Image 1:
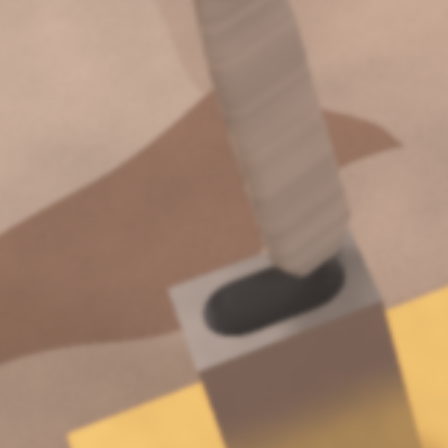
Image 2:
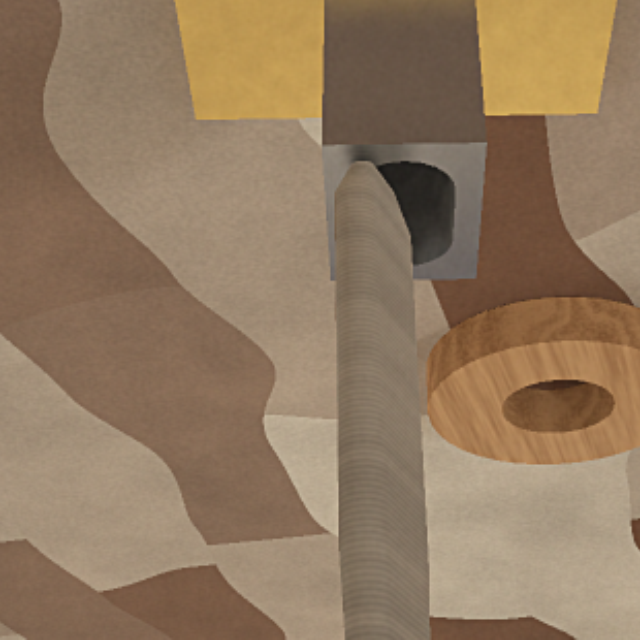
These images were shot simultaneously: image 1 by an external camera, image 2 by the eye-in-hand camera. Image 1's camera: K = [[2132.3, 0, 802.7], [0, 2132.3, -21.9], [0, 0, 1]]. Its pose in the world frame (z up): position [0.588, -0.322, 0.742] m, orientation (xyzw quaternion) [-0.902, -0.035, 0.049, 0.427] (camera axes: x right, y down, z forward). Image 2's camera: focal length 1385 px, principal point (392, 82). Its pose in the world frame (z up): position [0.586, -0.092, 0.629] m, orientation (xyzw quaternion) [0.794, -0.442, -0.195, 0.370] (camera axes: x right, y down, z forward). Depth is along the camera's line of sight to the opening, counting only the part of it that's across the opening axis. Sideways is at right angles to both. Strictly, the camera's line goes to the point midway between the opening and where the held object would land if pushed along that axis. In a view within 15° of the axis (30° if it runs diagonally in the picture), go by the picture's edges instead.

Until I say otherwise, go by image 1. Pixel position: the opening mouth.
(274, 294)
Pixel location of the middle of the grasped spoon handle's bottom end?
(316, 257)
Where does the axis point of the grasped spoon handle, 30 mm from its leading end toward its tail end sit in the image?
(263, 81)
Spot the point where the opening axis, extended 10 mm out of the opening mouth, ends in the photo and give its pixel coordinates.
(256, 237)
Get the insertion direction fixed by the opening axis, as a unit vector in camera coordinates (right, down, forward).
[0.06, 0.77, 0.63]
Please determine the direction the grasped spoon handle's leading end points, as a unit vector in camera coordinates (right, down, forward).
[0.06, 0.76, 0.65]
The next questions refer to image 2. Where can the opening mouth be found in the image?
(403, 216)
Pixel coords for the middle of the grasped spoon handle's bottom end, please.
(372, 181)
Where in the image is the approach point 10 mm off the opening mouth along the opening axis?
(406, 305)
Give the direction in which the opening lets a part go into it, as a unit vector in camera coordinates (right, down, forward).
[-0.02, -0.76, 0.65]
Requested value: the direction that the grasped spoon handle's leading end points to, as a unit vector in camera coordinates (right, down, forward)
[-0.04, -0.76, 0.64]
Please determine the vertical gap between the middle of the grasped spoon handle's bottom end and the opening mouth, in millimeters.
0 mm
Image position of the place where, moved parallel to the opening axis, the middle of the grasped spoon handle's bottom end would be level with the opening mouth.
(372, 178)
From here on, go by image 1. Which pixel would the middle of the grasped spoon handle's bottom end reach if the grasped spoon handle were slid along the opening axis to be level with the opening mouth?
(317, 260)
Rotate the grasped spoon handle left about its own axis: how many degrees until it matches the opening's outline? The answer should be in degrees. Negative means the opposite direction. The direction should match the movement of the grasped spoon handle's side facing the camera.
22
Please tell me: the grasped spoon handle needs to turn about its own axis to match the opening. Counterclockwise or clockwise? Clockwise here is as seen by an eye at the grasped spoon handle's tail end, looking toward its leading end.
clockwise
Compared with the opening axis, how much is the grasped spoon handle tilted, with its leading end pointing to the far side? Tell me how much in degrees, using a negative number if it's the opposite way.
1
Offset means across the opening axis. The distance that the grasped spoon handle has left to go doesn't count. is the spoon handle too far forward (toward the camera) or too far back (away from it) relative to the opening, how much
too far back, 3 mm
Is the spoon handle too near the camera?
No
